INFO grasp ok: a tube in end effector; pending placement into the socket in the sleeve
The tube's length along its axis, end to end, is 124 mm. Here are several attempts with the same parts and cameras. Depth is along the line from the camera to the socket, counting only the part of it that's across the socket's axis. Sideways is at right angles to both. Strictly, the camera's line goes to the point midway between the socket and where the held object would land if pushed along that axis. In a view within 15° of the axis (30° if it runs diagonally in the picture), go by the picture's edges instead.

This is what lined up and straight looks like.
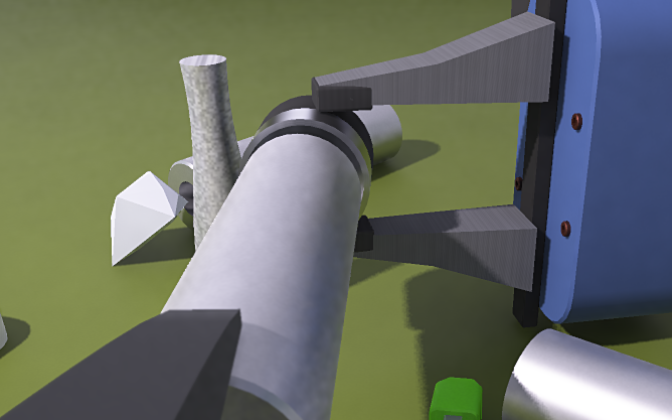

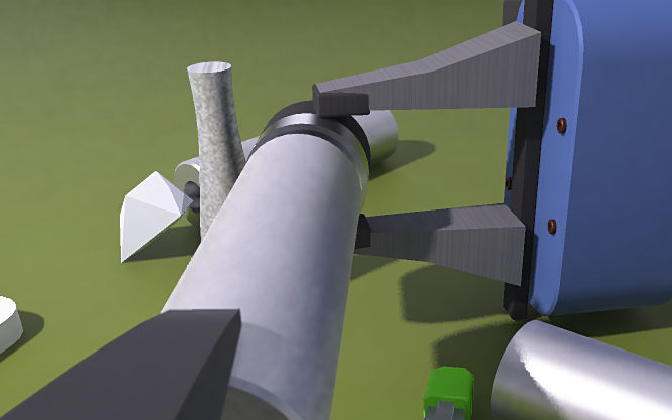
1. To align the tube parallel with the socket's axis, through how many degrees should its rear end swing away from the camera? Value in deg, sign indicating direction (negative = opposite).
0
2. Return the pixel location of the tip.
[301, 192]
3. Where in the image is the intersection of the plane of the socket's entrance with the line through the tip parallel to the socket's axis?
[309, 168]
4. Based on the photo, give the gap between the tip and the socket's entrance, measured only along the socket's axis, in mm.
22.0 mm

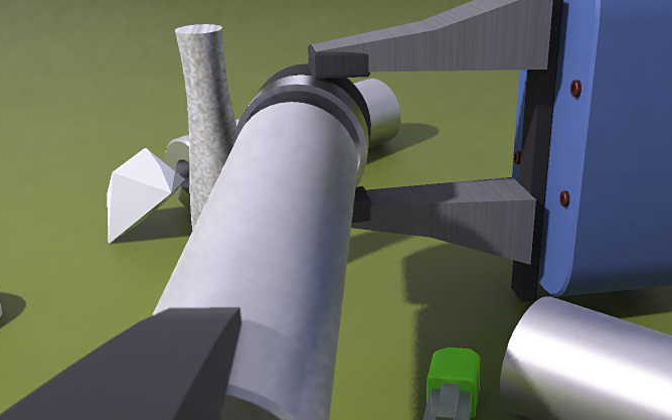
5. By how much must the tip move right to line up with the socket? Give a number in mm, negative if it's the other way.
0.0
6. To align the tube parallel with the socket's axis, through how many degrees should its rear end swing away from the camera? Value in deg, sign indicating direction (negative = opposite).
-4
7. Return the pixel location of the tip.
[296, 161]
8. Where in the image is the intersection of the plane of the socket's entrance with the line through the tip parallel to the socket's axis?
[300, 151]
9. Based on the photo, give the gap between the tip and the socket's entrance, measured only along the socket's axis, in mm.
10.2 mm

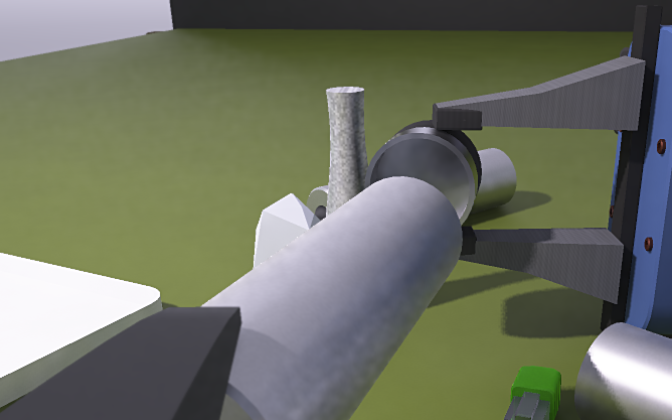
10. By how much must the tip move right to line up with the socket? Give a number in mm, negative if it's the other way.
-3.5
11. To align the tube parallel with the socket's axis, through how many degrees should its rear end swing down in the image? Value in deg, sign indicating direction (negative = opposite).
0
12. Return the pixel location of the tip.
[404, 235]
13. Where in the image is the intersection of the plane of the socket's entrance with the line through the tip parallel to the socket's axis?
[429, 194]
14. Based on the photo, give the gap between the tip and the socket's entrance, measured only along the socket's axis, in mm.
51.5 mm

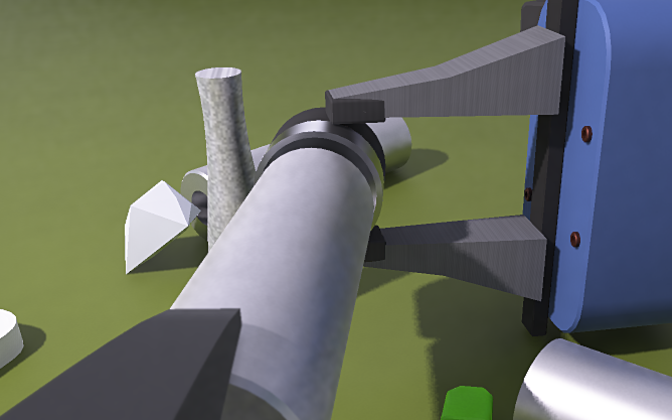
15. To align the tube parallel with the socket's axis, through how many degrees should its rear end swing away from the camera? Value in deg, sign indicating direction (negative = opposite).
1
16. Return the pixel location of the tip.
[314, 206]
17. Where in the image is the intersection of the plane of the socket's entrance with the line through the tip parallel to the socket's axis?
[318, 195]
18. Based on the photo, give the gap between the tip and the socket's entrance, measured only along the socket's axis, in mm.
9.9 mm

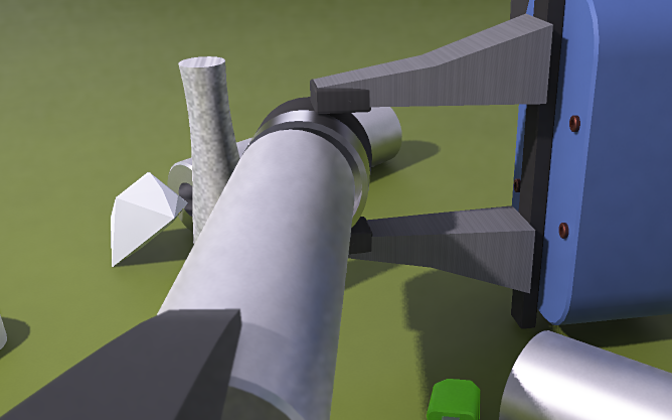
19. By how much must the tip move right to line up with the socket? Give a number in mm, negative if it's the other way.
1.8
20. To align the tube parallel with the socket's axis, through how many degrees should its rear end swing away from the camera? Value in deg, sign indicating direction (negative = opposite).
0
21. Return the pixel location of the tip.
[294, 188]
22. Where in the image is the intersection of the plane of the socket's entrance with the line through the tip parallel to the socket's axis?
[298, 179]
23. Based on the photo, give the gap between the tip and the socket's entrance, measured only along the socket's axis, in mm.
8.0 mm

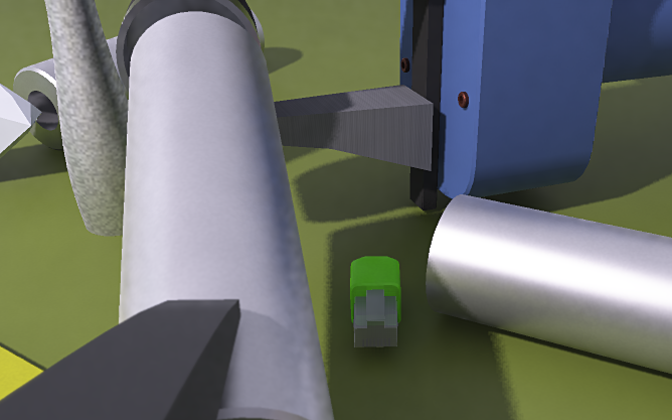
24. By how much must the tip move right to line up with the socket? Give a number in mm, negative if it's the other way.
-2.6
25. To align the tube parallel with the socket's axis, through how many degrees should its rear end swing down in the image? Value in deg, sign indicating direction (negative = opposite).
-14
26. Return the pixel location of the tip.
[200, 75]
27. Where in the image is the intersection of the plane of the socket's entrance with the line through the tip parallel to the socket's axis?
[200, 60]
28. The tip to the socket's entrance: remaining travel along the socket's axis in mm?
Hard to tell when looking along the axis: roughly 2 to 27 mm. A side view would help.

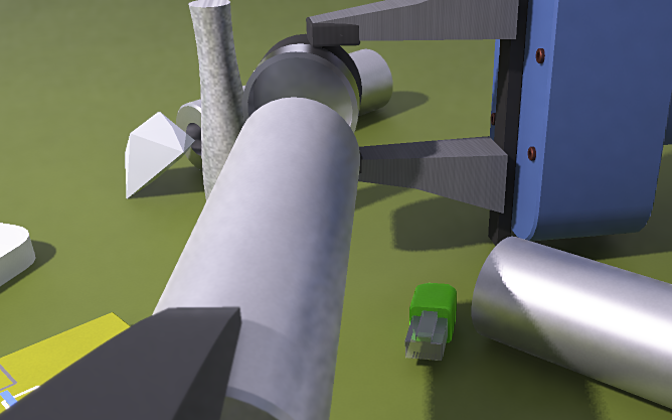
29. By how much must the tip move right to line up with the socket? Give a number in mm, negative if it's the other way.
-4.6
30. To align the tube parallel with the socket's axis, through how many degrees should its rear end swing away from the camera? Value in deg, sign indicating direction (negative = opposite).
-3
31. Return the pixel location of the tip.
[298, 157]
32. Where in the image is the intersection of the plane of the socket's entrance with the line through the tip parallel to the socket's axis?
[316, 107]
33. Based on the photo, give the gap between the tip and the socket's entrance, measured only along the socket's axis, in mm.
50.5 mm
